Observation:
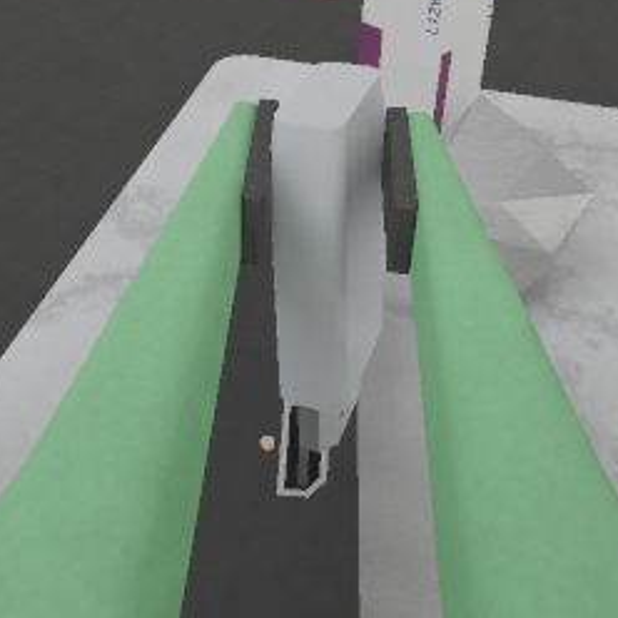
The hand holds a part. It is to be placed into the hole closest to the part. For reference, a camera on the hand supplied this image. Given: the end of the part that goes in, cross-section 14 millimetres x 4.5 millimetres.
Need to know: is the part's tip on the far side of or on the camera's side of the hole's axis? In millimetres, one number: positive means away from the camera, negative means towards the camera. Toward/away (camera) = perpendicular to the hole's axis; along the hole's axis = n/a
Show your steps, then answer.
Tip at [334, 412], hole at [304, 445]
Gap along the axis ≈ 10.4 mm
Pushed straight in, it lands at [329, 464]
Its miss has a component of 16.4 px towards the camera
Scale that way ≈ 6.06 px/mm
Offset = 16.4 / 6.06 = 2.7 mm
So: -2.7
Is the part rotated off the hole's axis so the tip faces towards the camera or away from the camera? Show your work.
If it were straight, the part would be seen about 41° from end-on
It's seen about 43° from end-on
Its tail end leans 43 - 41 = 2° away from the camera, so its tip points towards the camera
So: Towards
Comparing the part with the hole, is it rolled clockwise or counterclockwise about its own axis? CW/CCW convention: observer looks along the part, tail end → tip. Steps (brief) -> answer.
Across its tip, its midline runs from [318, 408] to [350, 416]
Matched to the hole, that would run from [317, 412] to [351, 412]
So it's rolled about 18° clockwise
So: Clockwise
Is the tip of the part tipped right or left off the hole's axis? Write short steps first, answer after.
Tip at [334, 412]
30 mm back along its center line: [331, 224]
If it were straight, that would be at [349, 232]
The difference has a component of 19.0 px left
At about 8.63 px/mm, that's 19.0 / 8.63 = 2.2 mm
Its tail end leans asin(2.2 / 30) = 4° that way, so its tip points right
So: Right
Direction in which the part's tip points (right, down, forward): [0.02, 0.89, 0.45]
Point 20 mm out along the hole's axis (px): [311, 342]
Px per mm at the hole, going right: 7.1
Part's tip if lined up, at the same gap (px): [307, 393]
